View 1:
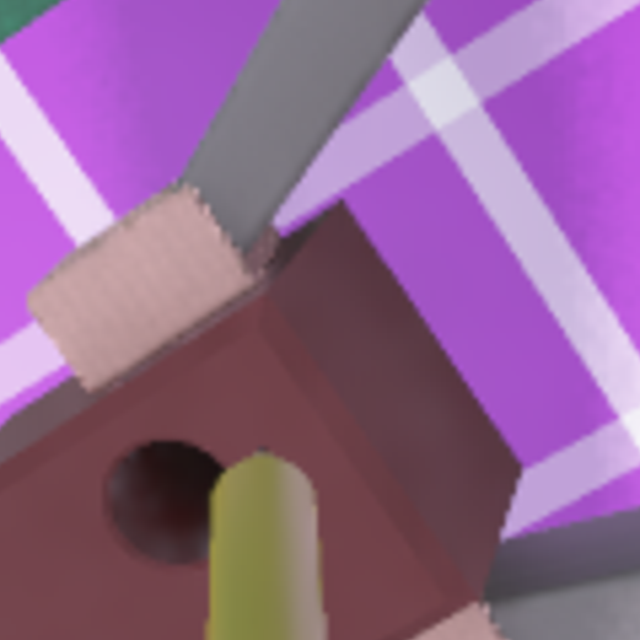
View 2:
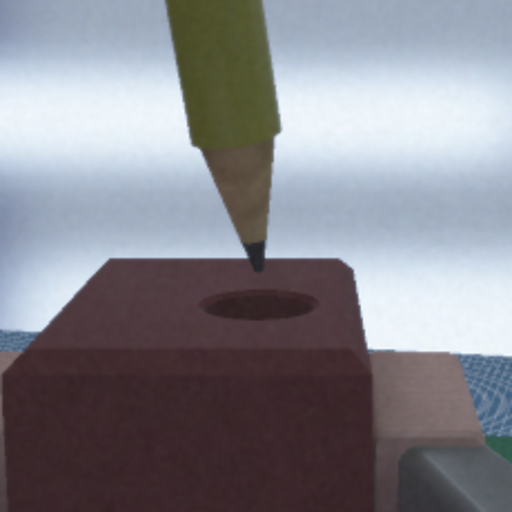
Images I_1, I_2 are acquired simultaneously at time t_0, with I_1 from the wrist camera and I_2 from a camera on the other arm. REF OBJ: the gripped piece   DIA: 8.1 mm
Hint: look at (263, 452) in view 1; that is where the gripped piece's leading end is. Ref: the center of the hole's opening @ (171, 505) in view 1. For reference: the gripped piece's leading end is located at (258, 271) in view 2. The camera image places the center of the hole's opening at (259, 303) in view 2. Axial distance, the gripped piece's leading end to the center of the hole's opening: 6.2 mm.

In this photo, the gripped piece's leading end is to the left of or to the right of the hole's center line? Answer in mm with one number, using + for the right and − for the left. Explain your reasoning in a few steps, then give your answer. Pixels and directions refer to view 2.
Leading end at (258, 271), hole at (259, 303)
Gap along the axis ≈ 6.2 mm
Pushed straight in, it lands at (259, 336)
Its miss has a component of 0.0 px to the left
Scale that way ≈ 10.22 px/mm
Offset = 0.0 / 10.22 = 0.0 mm
Final answer: 0.0
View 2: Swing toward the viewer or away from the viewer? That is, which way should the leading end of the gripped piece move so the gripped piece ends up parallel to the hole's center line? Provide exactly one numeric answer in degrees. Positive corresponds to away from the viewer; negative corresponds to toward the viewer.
-8
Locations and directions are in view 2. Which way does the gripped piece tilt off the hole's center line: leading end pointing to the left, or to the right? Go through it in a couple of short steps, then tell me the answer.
Leading end at (258, 271)
20 mm back along its center line: (222, 54)
If it were straight, that would be at (256, 49)
The difference has a component of 33.5 px to the left
At about 11.58 px/mm, that's 33.5 / 11.58 = 2.9 mm
Its rear end leans asin(2.9 / 20) = 8° that way, so its leading end points to the right
Final answer: right
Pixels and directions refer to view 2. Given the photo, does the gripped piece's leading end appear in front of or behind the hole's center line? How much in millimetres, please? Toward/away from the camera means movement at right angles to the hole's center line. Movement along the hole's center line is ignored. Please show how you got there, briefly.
View 2: leading end at (258, 271), hole at (259, 303)
View 1: leading end at (263, 452), hole at (171, 505)
Let g be the gap along the axis, d the offset away from view 2's camera, and s the offset to the right in view 2
s ≈ 0.0 mm
In view 2 it looks 3.0 mm out along the axis: 0.97 g + 0.25 d = 3.0
In view 1 it looks -8.0 mm out along the axis: 0.39 g + 0.88 d - 0.27 s = -8.0
Solving: g = 6.1 mm, d = -11.8 mm
Final answer: in front, 11.8 mm
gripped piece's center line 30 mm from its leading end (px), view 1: (265, 588)
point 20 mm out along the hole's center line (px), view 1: (113, 585)
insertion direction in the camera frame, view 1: [0.10, -0.39, 0.92]
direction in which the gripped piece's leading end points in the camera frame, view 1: [-0.10, -0.42, 0.90]
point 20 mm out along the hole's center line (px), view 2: (257, 110)
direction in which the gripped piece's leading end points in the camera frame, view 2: [0.14, 0.94, 0.32]
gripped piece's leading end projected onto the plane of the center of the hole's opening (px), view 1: (277, 430)
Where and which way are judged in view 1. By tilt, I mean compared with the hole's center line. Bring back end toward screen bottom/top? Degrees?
Toward screen top, 2°
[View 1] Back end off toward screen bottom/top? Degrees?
Toward screen bottom, 2°
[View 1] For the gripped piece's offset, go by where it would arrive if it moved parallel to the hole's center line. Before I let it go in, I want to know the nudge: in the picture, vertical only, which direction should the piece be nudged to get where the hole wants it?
Down
